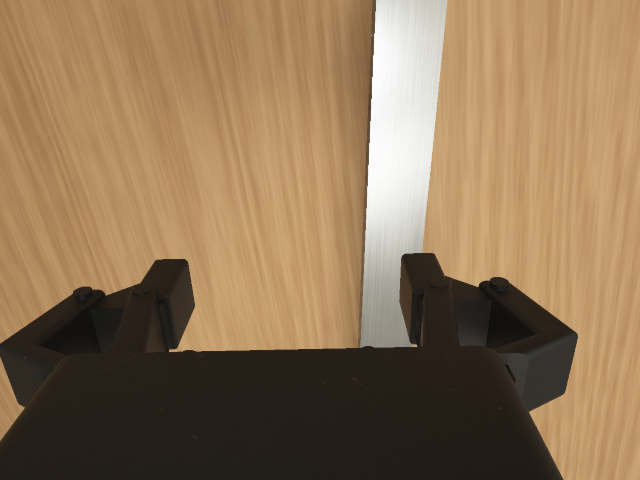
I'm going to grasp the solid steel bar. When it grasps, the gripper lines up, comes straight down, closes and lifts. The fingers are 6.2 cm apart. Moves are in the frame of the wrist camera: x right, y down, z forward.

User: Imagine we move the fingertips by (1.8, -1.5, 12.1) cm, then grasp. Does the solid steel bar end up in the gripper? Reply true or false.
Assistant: false

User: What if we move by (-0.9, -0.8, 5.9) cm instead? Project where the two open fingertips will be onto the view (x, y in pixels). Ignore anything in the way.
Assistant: (207, 252) and (355, 248)

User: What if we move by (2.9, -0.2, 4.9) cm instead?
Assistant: (296, 268) and (453, 264)

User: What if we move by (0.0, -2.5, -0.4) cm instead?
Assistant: (188, 200) and (401, 194)

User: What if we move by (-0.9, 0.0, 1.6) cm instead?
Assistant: (178, 279) and (365, 275)

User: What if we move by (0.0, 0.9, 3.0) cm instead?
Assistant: (213, 302) and (386, 298)

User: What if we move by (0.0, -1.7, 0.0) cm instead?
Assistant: (192, 228) and (399, 223)

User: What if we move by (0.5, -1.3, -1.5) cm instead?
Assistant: (195, 240) and (426, 235)

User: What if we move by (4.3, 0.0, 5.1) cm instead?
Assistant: (330, 272) and (485, 269)
